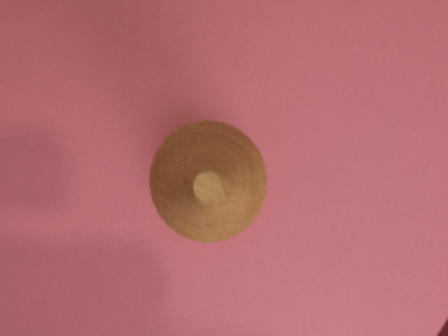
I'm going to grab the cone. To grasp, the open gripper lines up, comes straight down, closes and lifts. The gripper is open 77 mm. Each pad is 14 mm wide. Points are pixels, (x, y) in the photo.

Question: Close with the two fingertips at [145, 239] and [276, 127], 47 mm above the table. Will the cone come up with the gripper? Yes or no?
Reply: Yes
